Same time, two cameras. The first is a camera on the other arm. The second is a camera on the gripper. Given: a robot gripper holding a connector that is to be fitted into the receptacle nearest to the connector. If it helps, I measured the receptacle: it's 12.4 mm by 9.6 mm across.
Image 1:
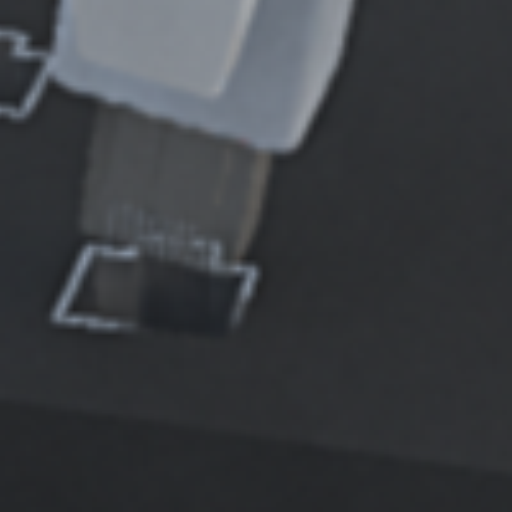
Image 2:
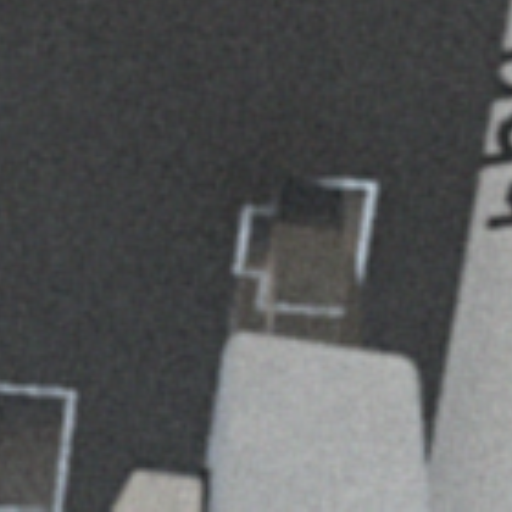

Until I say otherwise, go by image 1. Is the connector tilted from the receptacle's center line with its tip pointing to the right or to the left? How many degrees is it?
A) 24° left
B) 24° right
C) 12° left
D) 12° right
C

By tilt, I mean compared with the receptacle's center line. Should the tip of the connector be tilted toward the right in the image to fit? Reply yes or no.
yes

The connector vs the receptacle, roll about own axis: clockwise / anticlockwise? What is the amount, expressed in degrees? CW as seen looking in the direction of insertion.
Clockwise, 2°

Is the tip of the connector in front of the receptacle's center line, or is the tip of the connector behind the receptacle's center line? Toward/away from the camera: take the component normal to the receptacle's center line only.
Behind

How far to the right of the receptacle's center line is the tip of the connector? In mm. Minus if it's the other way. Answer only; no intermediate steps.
+1.3

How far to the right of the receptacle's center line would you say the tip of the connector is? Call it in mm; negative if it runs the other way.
+1.3

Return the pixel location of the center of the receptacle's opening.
x=156, y=294

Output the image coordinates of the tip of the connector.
x=168, y=231

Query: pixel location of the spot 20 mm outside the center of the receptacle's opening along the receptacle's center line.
x=136, y=82

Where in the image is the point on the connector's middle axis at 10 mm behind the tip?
x=187, y=125

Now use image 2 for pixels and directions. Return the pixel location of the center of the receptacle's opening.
x=315, y=245

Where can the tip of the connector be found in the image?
x=304, y=297

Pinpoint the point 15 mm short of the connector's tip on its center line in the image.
x=304, y=462

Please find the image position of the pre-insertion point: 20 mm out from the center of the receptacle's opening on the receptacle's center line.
x=327, y=506

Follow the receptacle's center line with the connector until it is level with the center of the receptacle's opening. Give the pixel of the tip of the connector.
x=301, y=235

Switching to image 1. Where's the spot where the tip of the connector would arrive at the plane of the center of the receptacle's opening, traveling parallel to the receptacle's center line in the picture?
x=172, y=284

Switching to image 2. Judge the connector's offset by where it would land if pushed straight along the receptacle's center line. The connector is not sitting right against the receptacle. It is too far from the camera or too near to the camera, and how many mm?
Too near to the camera, by 1.1 mm.

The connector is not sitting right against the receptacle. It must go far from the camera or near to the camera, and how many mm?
Far from the camera, by 1.1 mm.
